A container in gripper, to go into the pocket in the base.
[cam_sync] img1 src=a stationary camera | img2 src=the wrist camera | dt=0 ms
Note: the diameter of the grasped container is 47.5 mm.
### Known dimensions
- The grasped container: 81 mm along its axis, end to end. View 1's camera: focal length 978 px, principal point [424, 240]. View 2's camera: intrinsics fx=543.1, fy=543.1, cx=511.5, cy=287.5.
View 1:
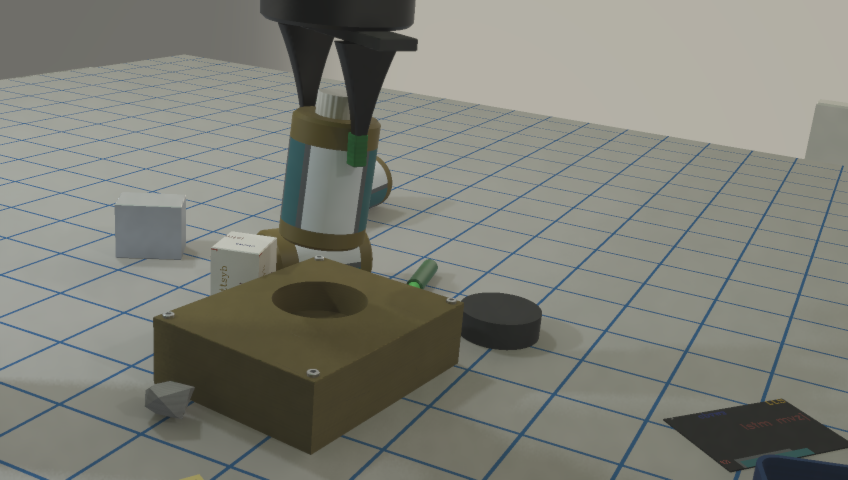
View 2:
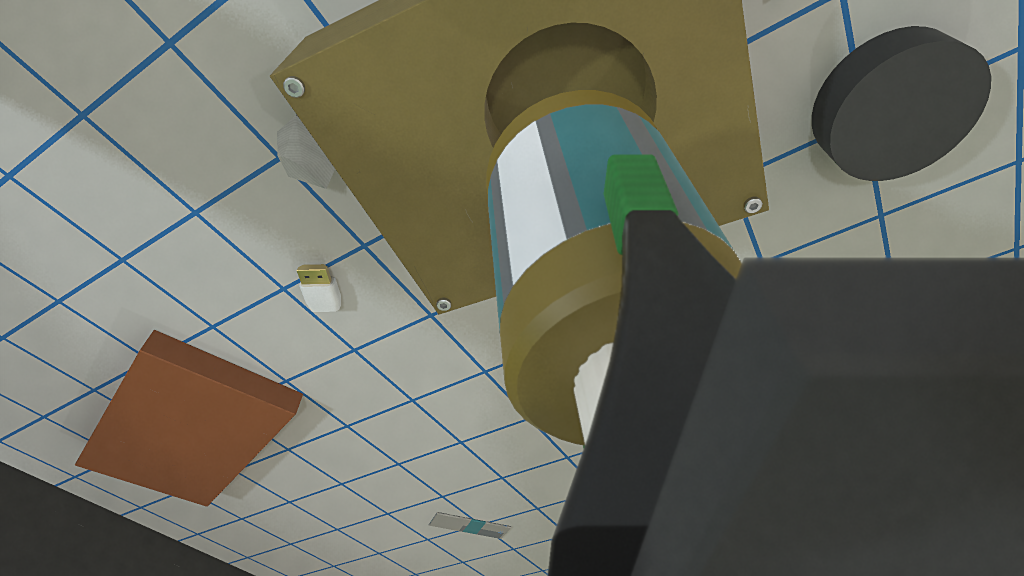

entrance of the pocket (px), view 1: [320, 299]
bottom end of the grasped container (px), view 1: [321, 238]
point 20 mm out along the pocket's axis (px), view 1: [321, 266]
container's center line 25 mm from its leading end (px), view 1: [326, 195]
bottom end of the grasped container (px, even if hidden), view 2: [574, 174]
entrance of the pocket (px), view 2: [569, 114]
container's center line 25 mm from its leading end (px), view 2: [592, 228]
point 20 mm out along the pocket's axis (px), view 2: [575, 143]
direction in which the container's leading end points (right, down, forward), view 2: [-0.08, -0.66, 0.74]
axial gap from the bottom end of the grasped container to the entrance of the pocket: 36.8 mm
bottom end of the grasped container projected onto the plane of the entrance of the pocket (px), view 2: [564, 116]
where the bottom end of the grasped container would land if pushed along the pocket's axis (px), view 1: [318, 299]
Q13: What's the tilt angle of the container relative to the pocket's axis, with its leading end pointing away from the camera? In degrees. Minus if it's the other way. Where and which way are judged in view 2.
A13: -1.8
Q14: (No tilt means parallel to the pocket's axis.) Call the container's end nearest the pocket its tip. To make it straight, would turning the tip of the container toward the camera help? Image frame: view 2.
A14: No
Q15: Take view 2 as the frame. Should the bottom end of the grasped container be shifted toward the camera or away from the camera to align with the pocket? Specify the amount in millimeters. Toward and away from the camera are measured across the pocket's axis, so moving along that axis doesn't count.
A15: toward, 0.3 mm
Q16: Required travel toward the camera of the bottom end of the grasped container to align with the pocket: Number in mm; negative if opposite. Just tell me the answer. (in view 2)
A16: 0.3
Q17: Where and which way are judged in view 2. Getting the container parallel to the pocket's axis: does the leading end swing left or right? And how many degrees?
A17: right, 4.4 degrees
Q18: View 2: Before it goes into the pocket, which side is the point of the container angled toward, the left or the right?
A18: It's angled toward the left.
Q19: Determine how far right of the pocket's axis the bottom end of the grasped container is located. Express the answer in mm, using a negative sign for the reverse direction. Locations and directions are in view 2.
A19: -1.8
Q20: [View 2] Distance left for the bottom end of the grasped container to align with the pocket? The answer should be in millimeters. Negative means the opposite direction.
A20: -1.8
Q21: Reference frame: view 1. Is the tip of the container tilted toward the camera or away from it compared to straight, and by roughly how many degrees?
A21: Toward the camera, 1.7°
